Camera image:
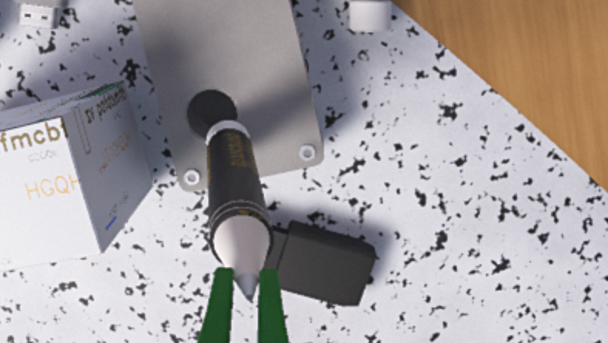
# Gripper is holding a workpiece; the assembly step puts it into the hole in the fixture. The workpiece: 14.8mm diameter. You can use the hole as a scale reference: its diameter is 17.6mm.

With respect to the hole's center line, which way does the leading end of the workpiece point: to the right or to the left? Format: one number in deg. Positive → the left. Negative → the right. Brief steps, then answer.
Leading end at (228, 140)
50 mm back along its center line: (234, 190)
If it were straight, that would be at (208, 180)
The difference has a component of 26.3 px to the right
At about 3.65 px/mm, that's 26.3 / 3.65 = 7.2 mm
Its back end leans asin(7.2 / 50) = 8° that way, so its leading end points to the left
=> 8
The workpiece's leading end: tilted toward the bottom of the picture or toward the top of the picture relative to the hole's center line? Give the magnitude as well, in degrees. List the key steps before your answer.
Leading end at (228, 140)
50 mm back along its center line: (234, 190)
If it were straight, that would be at (208, 180)
The difference has a component of 9.0 px toward the bottom of the picture
At about 3.52 px/mm, that's 9.0 / 3.52 = 2.6 mm
Its back end leans asin(2.6 / 50) = 3° that way, so its leading end points toward the top of the picture
=> up, 3°
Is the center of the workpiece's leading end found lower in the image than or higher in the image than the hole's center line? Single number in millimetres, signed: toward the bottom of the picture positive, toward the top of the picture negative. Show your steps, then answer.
Leading end at (228, 140), hole at (211, 115)
Gap along the axis ≈ 3.2 mm
Pushed straight in, it lands at (229, 138)
Its miss has a component of 23.3 px toward the bottom of the picture
Scale that way ≈ 2.86 px/mm
Offset = 23.3 / 2.86 = 8.1 mm
=> 8.1
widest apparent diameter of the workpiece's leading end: 37 px
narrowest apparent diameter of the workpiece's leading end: 36 px
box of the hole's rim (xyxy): [186, 89, 237, 140]
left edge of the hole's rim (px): (186, 114)
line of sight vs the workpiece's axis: 16°
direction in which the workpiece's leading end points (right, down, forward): [-0.06, -0.19, 0.98]
